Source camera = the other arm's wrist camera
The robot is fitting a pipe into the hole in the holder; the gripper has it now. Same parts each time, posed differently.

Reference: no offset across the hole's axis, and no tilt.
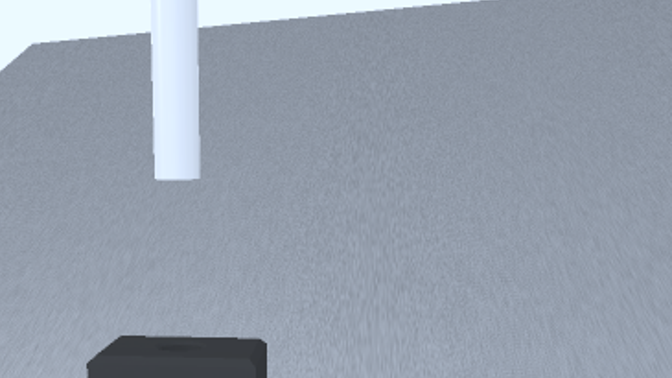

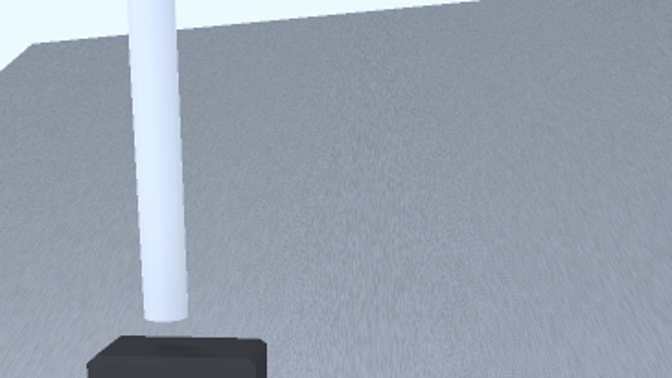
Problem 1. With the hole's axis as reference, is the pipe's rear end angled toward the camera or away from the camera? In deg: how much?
toward, 3.4 degrees
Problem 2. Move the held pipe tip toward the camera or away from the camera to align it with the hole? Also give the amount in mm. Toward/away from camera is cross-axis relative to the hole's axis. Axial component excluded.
away, 1.1 mm

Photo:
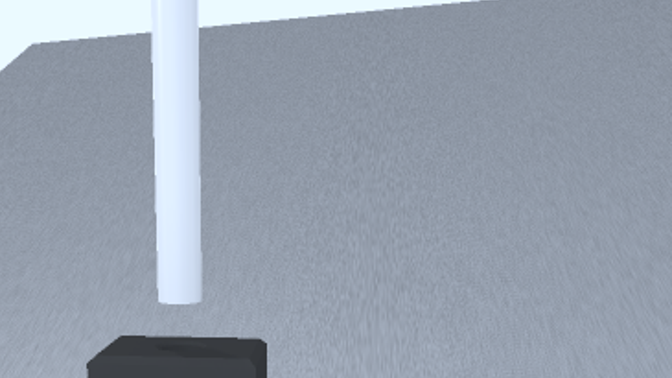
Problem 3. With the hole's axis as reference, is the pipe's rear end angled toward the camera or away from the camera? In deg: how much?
toward, 0.1 degrees
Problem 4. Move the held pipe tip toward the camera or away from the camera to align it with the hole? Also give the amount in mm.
0.0 mm

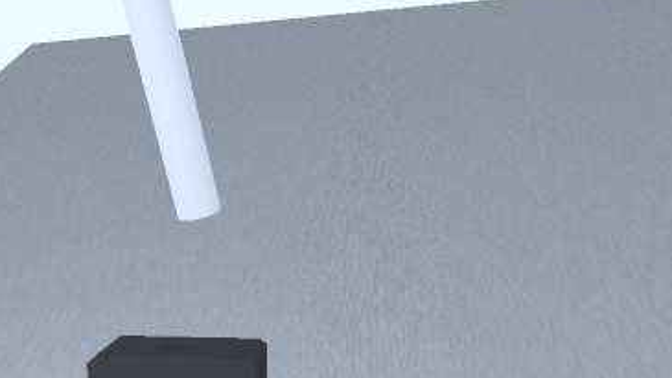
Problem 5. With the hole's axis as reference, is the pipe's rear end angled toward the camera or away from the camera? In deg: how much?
toward, 11.0 degrees
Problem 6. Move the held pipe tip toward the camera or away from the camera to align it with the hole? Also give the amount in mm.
toward, 3.5 mm

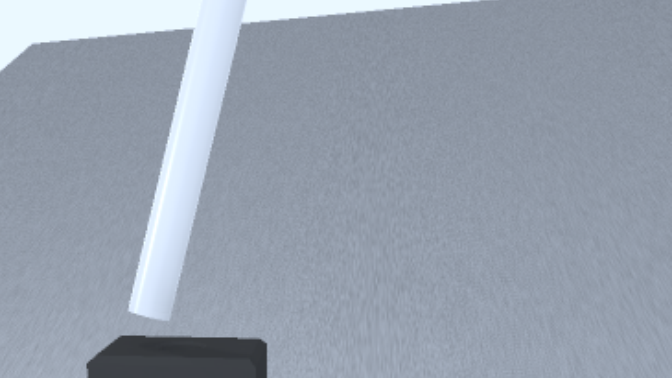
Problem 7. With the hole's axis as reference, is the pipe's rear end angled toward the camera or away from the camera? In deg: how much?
away, 5.4 degrees
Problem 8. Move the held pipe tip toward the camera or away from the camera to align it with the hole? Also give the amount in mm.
toward, 3.9 mm

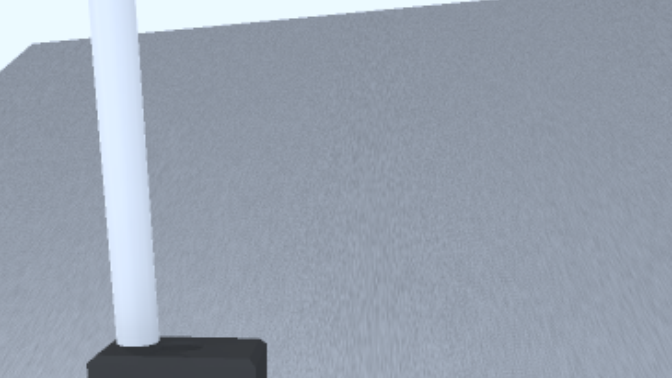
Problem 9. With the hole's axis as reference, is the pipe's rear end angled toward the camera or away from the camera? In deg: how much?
toward, 3.1 degrees
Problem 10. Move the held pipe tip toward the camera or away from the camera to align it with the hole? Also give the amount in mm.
toward, 2.5 mm

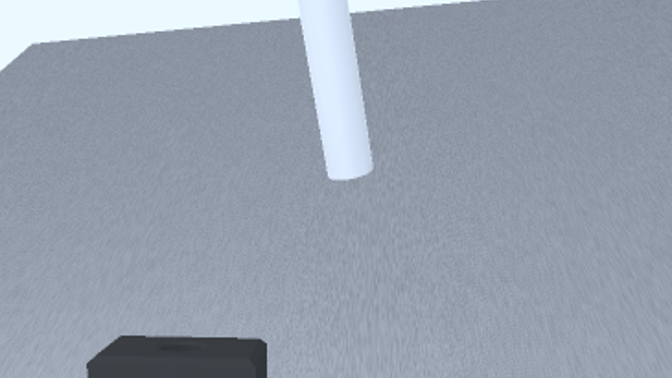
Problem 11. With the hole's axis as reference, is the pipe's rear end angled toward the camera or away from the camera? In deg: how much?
toward, 15.0 degrees
